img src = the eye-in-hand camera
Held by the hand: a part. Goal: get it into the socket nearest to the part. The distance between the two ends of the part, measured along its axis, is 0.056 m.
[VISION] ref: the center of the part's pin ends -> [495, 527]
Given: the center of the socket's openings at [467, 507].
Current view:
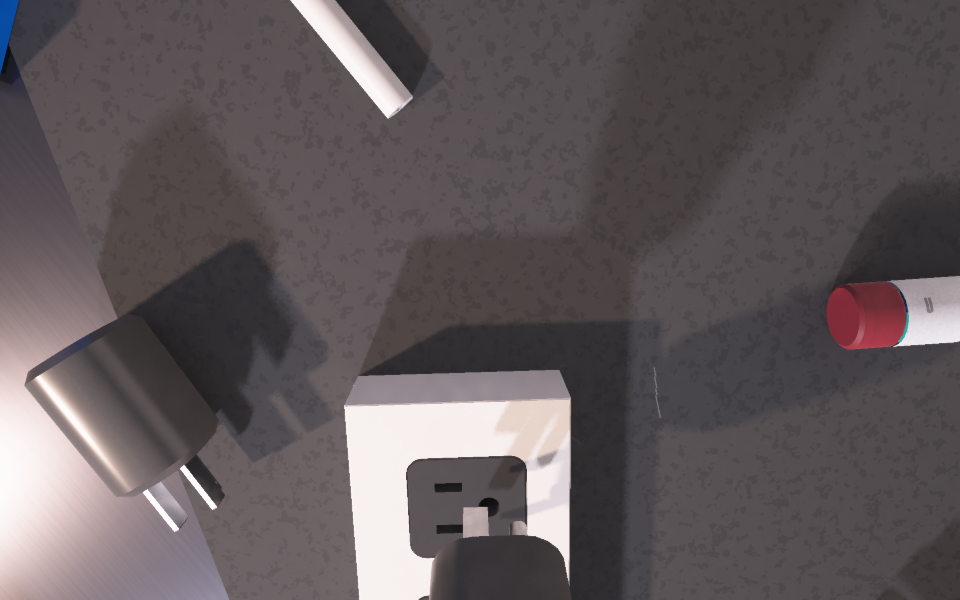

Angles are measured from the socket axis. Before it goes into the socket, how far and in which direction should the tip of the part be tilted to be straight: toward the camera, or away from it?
9° away from the camera
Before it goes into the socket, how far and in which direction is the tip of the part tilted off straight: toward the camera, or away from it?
9° toward the camera
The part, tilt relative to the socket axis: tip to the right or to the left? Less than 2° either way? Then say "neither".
neither
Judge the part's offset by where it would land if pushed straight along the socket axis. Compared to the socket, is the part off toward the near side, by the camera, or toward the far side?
Toward the far side, 1.1 mm.
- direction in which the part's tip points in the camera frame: [-0.02, -0.38, 0.92]
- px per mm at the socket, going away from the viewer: 3.3
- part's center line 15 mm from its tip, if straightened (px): [498, 562]
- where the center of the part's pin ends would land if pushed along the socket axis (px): [494, 510]
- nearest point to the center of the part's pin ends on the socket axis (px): [467, 524]
